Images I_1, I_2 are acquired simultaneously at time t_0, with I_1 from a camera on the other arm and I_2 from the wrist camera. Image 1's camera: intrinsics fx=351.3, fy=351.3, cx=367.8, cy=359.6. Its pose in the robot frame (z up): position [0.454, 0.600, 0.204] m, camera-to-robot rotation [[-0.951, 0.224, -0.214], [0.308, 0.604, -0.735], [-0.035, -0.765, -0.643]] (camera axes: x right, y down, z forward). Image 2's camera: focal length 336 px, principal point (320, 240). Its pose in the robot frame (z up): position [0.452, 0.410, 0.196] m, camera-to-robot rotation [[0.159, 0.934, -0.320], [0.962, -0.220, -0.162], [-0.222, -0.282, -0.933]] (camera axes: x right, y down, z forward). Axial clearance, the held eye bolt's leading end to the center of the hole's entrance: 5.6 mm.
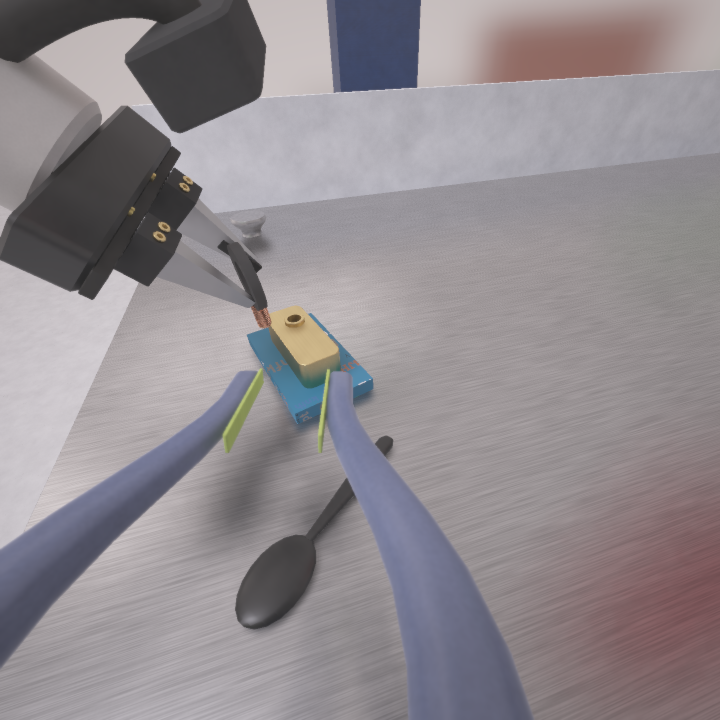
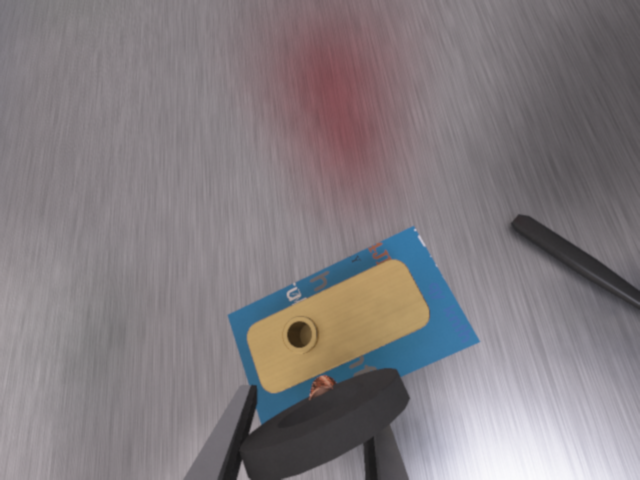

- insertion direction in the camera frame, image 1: [0.04, 0.76, 0.64]
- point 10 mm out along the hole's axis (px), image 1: (291, 306)
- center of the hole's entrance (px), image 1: (294, 318)
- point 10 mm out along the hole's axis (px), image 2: (292, 333)
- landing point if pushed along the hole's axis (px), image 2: (327, 387)
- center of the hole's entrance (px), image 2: (299, 334)
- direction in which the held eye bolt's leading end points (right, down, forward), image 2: [0.01, 0.27, 0.96]
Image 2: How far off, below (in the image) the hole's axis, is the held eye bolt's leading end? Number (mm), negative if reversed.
20
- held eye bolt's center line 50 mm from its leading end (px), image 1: (243, 265)
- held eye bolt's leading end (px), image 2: (324, 389)
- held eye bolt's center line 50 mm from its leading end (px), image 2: (326, 425)
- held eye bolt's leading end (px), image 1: (264, 323)
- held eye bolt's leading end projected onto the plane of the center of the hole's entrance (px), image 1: (266, 330)
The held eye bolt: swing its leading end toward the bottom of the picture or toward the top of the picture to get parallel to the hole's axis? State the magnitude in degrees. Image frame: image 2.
down, 1.2°
